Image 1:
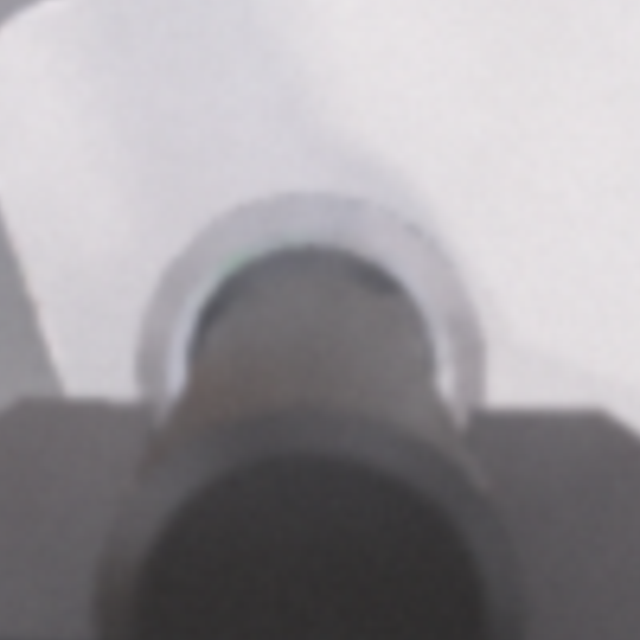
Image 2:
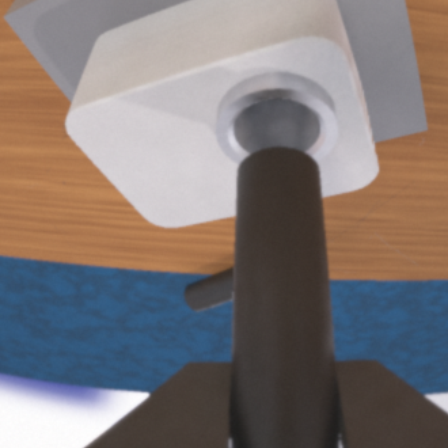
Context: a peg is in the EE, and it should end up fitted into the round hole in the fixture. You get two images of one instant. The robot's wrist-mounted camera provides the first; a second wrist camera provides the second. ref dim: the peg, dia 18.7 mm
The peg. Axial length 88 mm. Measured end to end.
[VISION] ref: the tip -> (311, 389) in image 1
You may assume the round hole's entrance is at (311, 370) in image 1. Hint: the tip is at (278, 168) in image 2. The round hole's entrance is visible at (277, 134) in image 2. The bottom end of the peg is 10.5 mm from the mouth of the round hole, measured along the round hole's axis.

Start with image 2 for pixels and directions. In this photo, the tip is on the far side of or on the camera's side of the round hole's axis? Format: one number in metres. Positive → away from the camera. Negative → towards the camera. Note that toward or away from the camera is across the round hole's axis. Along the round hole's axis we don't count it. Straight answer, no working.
0.000
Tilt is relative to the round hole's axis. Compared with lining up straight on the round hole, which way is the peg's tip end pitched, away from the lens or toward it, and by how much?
Toward the lens, 2°
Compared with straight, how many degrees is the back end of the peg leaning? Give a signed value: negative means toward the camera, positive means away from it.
+2°
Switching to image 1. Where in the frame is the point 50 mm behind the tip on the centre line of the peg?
(310, 486)
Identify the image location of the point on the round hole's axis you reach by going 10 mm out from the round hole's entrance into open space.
(311, 387)
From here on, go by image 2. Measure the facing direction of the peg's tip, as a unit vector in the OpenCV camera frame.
[0.00, -0.78, 0.62]
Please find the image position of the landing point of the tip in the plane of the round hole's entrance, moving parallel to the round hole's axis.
(277, 134)
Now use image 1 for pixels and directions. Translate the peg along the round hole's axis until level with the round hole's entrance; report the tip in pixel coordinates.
(311, 371)
